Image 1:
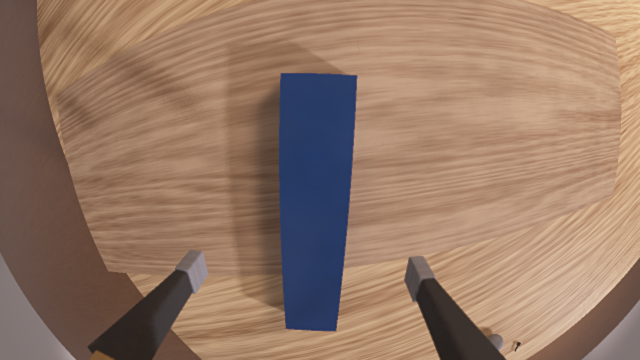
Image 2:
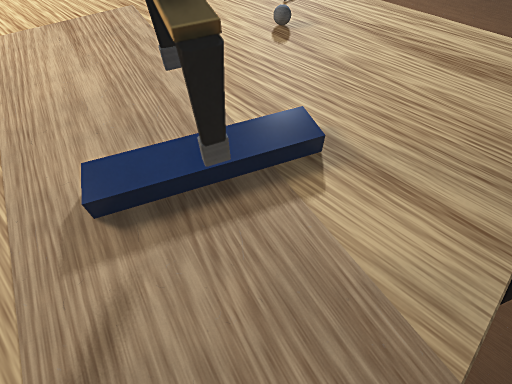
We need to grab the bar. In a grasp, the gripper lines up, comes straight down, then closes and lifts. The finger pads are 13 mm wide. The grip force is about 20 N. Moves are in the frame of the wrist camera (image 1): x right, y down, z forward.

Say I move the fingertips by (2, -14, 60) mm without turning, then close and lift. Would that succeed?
Yes.

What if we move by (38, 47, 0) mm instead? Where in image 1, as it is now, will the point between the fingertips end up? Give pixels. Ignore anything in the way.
(373, 342)

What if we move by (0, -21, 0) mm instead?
(302, 229)

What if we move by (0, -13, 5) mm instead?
(303, 242)

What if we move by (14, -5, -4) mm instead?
(332, 263)

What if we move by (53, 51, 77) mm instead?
(373, 293)

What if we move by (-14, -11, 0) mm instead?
(275, 249)

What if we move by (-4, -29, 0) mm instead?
(293, 213)

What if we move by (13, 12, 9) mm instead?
(328, 284)
